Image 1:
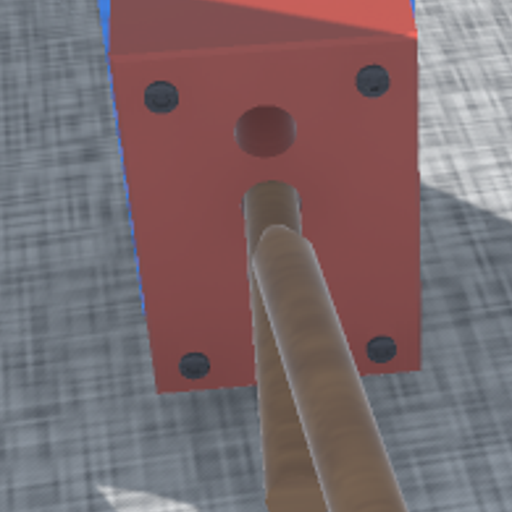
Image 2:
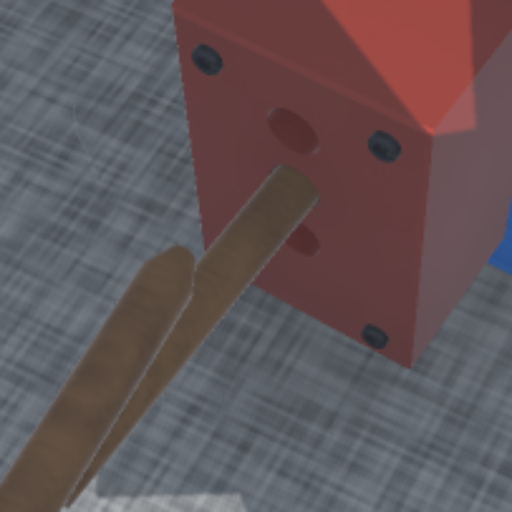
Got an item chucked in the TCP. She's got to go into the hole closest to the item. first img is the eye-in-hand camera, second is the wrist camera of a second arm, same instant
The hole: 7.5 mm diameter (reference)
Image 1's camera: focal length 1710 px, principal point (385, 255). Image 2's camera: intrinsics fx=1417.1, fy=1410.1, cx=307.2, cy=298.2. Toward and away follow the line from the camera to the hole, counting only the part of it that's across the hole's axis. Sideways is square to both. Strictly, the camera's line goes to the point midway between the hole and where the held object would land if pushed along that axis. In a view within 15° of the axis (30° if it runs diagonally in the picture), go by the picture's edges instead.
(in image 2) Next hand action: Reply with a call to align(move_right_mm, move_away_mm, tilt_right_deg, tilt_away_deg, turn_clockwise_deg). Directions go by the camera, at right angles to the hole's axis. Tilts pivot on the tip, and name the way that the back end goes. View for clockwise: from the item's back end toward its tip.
align(0.5, 1.2, -7, 4, 0)
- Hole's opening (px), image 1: (265, 131)
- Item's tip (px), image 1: (275, 236)
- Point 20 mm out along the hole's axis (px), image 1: (275, 232)
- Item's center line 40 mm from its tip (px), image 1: (362, 493)
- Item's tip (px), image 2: (183, 254)
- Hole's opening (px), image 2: (292, 131)
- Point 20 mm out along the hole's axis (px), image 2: (196, 245)
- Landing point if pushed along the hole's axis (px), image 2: (292, 124)
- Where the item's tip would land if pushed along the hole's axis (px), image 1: (265, 122)
